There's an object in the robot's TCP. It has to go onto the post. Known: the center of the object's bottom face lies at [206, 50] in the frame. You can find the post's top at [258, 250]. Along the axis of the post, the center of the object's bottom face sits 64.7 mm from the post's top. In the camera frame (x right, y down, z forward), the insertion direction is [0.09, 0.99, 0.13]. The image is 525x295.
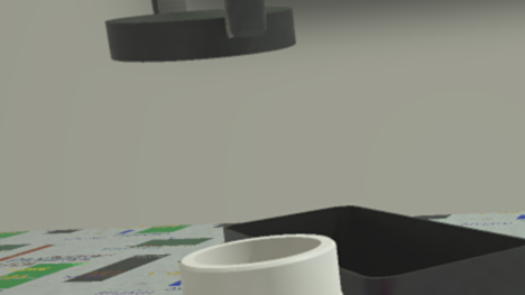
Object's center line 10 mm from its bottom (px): [201, 17]
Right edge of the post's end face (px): [331, 240]
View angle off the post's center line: 80°
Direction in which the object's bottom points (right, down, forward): [0.06, 0.96, 0.26]
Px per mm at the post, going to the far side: 0.6
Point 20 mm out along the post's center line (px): [250, 189]
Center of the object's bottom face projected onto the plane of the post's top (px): [232, 253]
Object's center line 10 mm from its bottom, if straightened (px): [201, 17]
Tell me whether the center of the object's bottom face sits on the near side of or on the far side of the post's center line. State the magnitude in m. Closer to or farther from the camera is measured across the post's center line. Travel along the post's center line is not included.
0.0004 m to the near side
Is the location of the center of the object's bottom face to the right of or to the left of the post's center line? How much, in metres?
0.0082 m left
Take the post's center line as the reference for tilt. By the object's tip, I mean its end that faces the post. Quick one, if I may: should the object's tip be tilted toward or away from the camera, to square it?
Toward
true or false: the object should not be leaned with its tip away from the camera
true
